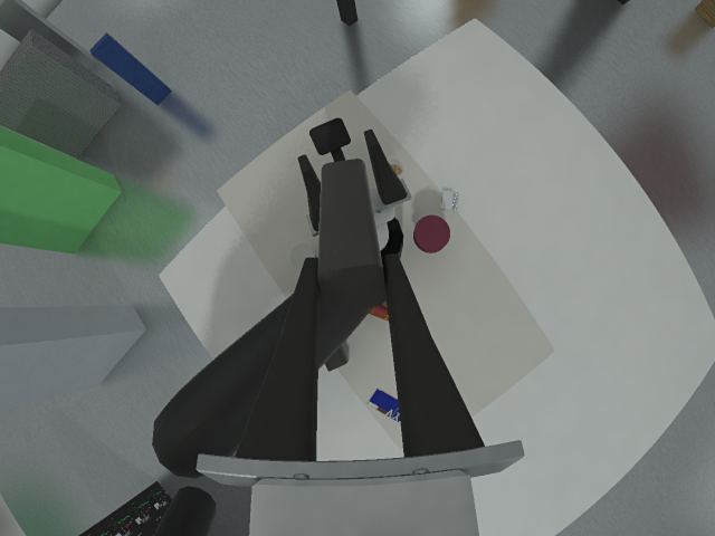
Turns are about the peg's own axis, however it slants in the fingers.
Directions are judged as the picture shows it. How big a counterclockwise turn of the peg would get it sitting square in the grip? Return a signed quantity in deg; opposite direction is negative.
-6

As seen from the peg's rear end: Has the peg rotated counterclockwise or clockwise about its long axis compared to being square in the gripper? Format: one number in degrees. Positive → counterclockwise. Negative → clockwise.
+6

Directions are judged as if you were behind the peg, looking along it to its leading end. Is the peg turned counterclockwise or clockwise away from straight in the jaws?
Counterclockwise
